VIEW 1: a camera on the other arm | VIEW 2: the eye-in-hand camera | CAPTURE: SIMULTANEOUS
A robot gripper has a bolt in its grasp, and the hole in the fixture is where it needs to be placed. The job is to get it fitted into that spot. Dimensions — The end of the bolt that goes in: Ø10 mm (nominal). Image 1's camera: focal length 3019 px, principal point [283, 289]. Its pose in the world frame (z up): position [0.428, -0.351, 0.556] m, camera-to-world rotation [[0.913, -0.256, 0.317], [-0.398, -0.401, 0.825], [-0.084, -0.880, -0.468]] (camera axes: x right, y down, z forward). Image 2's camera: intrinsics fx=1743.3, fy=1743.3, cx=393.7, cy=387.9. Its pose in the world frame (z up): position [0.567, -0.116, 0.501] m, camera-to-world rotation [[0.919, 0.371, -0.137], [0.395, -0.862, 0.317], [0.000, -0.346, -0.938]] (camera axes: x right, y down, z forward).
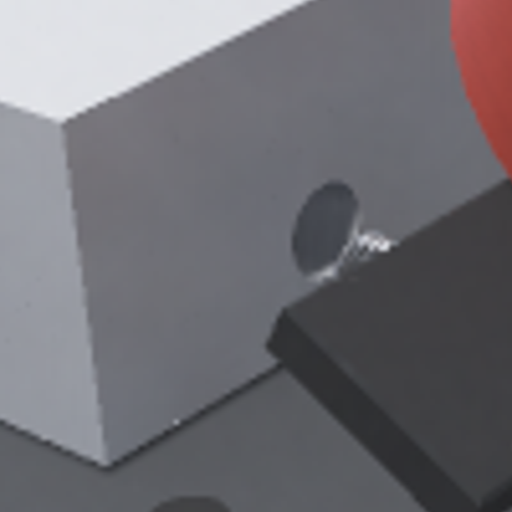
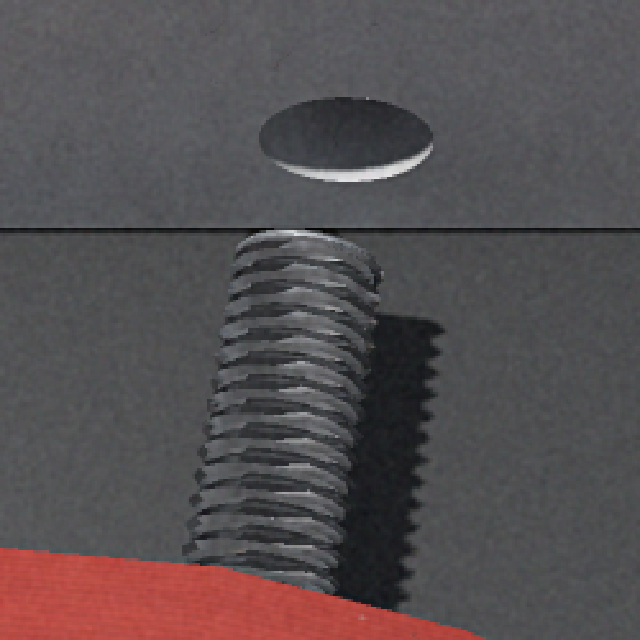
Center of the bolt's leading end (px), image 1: [362, 272]
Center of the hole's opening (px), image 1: [326, 230]
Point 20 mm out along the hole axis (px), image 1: [460, 276]
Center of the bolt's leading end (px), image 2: [309, 260]
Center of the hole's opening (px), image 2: [346, 141]
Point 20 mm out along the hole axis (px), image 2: [343, 432]
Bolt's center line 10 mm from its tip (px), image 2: [286, 404]
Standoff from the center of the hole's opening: 7.5 mm
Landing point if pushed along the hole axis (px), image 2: [311, 157]
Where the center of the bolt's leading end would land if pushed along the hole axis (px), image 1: [313, 255]
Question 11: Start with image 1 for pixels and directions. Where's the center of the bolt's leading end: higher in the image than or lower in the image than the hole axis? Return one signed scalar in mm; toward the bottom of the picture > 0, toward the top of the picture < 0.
3.1
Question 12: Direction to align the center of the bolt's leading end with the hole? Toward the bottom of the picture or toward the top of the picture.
Up
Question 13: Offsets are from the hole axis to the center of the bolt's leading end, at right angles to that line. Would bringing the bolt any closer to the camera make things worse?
Yes
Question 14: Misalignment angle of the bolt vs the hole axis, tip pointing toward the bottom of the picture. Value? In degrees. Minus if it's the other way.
-4
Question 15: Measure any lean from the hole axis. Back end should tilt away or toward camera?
away
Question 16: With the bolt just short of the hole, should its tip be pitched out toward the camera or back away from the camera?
Out toward the camera
